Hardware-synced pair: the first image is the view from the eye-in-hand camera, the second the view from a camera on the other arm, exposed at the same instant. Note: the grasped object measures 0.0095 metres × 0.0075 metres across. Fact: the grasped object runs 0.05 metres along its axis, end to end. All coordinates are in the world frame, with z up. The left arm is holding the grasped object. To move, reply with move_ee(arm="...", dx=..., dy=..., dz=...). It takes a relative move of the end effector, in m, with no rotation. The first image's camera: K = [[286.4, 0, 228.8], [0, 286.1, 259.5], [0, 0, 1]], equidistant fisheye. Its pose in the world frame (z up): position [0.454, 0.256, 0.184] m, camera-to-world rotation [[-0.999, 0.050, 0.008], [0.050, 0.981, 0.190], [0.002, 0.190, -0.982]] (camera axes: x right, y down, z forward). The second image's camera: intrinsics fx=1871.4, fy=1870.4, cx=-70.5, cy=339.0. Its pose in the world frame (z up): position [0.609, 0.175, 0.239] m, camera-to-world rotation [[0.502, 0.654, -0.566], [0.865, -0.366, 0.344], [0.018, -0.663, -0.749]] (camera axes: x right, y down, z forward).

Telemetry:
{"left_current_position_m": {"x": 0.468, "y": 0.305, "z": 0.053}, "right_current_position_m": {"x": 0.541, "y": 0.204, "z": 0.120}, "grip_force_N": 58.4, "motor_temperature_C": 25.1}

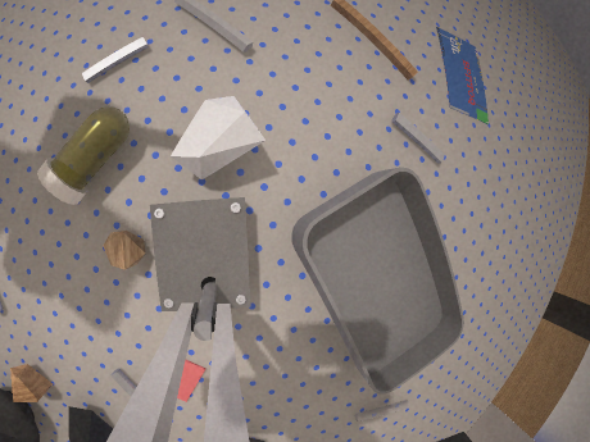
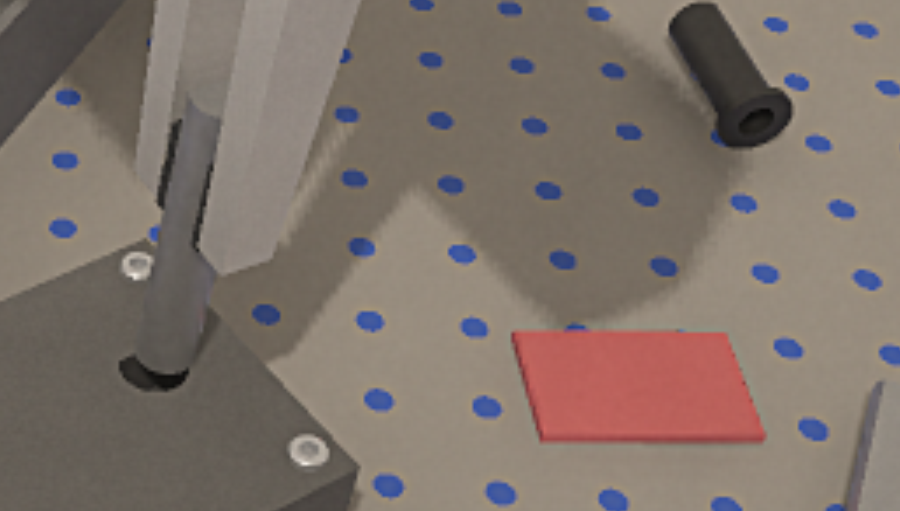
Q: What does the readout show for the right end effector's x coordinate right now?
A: 0.541 m
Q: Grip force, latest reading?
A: 58.4 N
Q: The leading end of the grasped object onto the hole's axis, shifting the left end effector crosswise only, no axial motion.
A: move_ee(arm="left", dx=0.001, dy=-0.002, dz=0.000)
